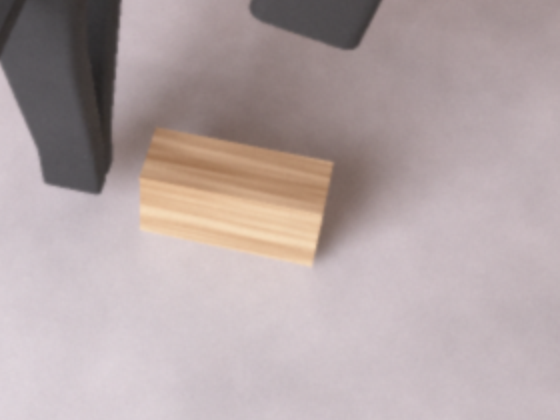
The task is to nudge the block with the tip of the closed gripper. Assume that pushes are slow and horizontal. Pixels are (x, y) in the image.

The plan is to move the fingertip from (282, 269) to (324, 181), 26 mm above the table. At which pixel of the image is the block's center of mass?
(234, 197)

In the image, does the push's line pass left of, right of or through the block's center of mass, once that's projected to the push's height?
Right of it

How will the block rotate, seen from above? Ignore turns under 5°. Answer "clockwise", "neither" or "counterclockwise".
counterclockwise
